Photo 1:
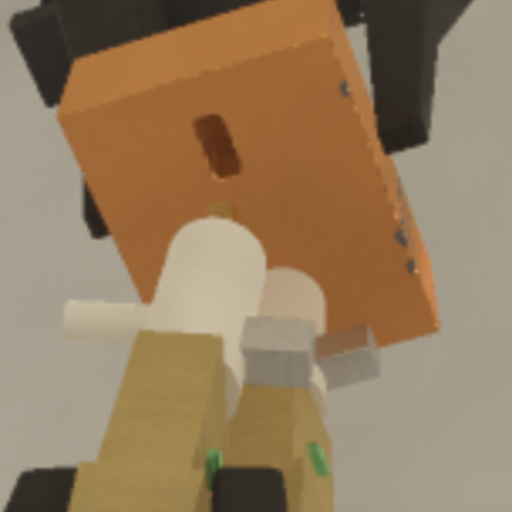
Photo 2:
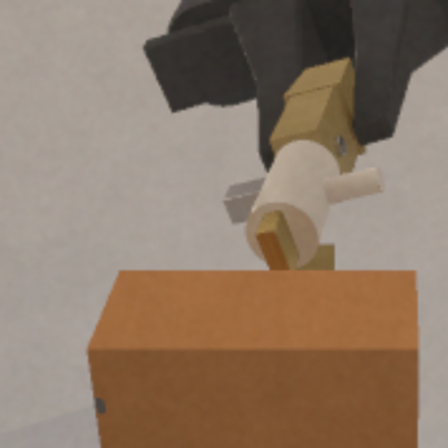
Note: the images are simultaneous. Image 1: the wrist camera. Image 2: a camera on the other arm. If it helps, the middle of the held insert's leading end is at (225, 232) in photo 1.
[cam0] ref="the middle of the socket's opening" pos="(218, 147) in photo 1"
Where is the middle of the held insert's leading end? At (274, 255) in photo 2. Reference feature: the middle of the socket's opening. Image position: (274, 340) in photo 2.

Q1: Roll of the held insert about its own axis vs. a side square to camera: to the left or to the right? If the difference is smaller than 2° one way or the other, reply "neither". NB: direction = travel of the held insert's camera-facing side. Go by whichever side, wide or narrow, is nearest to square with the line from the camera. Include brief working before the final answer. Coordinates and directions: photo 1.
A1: Across its tip, its midline runs from (212, 231) to (238, 232)
Square to the camera, that would run from (212, 228) to (237, 235)
So it's rolled about 14° to the left
Final answer: left
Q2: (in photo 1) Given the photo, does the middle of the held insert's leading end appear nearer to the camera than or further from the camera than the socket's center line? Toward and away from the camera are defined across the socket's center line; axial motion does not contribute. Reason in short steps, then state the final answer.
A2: Photo 1: tip at (225, 232), socket at (218, 147)
Photo 2: tip at (274, 255), socket at (274, 340)
Let g be the gap along the axis, d the offset away from photo 1's camera, and s the offset to the right in photo 1
s ≈ 2.0 mm
In photo 1 it looks 9.8 mm out along the axis: 0.52 g + 0.85 d - 0.01 s = 9.8
In photo 2 it looks 12.1 mm out along the axis: 0.62 g - 0.64 d - 0.45 s = 12.1
Solving: g = 20.2 mm, d = -0.8 mm
Final answer: nearer
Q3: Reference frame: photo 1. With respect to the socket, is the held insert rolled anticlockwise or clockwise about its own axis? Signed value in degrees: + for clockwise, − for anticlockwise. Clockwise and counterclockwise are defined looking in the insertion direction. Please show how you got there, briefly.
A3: Across its tip, its midline runs from (212, 231) to (238, 232)
Matched to the socket, that would run from (213, 234) to (237, 229)
So it's rolled about 18° clockwise
Final answer: 18
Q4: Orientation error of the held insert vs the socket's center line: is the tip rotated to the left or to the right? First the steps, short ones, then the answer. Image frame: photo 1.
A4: Tip at (225, 232)
30 mm back along its center line: (177, 414)
If it were straight, that would be at (209, 407)
The difference has a component of 30.6 px to the left
At about 10.05 px/mm, that's 30.6 / 10.05 = 3.0 mm
Its back end leans asin(3.0 / 30) = 6° that way, so its tip points to the right
Final answer: right
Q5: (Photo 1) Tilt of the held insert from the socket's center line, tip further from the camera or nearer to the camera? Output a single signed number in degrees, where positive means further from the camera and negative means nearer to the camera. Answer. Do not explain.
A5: -3
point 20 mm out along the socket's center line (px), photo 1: (208, 235)
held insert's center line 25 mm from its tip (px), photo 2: (305, 175)
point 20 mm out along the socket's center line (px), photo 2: (288, 255)
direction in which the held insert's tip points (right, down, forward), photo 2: [-0.11, 0.39, -0.91]
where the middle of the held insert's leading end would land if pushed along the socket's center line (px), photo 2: (258, 340)
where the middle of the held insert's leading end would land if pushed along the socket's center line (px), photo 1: (233, 143)
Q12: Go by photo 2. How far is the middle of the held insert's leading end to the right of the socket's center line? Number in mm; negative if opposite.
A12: -2.1
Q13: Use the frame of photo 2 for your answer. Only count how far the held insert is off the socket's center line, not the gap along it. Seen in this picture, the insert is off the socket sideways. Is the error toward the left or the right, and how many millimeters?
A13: Toward the left, 2.1 mm
